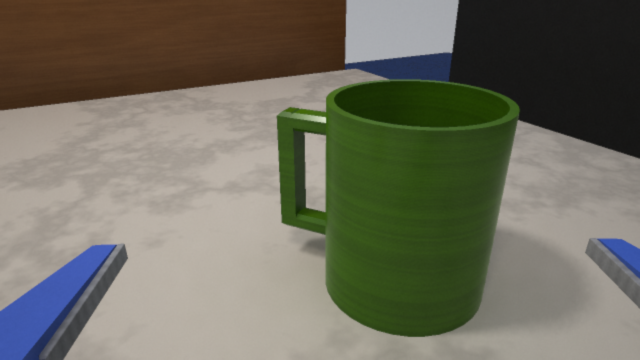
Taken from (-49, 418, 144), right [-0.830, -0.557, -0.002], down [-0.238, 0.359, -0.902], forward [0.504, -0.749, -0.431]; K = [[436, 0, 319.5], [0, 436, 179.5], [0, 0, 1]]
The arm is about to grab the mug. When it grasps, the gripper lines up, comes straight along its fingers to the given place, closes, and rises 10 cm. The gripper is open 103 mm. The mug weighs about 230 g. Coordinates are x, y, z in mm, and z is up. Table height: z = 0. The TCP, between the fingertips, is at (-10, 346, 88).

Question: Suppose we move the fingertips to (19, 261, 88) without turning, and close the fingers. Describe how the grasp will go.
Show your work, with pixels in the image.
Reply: Open fingertips: (270, 126) and (525, 124)
Their height above the table: 88 mm
Way in: clear.
The fingers overlap it by 26 mm from their tips.
Width at the pads: 70 mm
Once gripped, the pads press on it about 20° from head-on.
Weight: about 230 g
Center of mass: (395, 208)
The pads can hold that.
Answer: It's held firmly, and lifts cleanly.
